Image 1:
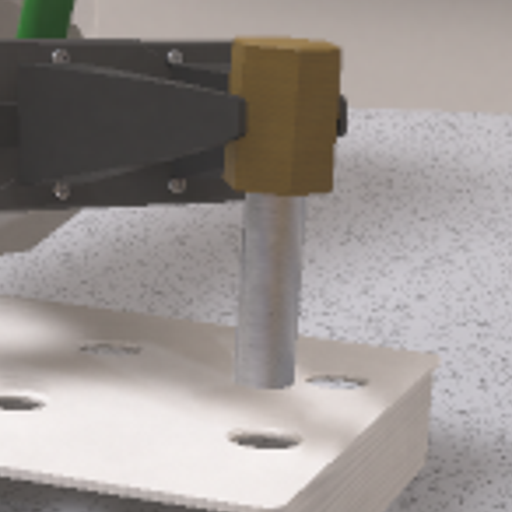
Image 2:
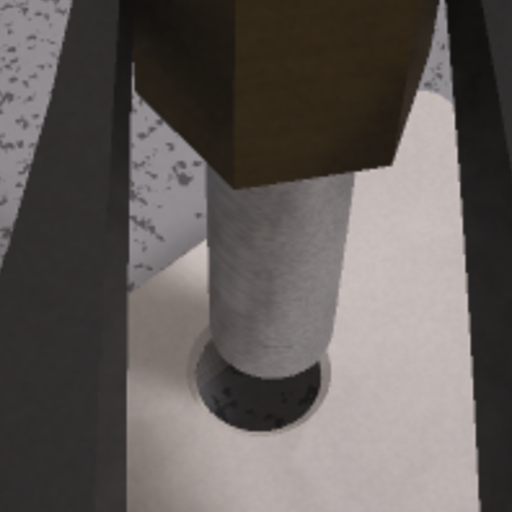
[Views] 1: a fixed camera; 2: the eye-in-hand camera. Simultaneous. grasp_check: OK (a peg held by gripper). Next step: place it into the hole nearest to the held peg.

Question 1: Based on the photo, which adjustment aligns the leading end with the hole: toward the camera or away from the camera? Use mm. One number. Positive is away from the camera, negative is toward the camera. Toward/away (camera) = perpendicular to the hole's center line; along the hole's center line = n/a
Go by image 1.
0.4
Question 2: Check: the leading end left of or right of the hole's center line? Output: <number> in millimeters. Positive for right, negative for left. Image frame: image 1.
-1.2
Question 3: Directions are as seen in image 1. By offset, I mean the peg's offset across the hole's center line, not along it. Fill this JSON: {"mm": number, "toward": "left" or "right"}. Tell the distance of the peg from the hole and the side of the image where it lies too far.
{"mm": 1.2, "toward": "left"}
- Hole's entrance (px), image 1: x=264, y=437
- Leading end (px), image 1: x=263, y=381
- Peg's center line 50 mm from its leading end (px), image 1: x=278, y=170
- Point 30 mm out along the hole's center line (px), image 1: x=273, y=312
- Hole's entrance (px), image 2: x=258, y=370
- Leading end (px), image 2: x=271, y=322
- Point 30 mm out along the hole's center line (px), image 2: x=264, y=248
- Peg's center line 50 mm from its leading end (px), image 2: x=287, y=45
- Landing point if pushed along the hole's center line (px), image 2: x=268, y=373
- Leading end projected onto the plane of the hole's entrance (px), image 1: x=259, y=437
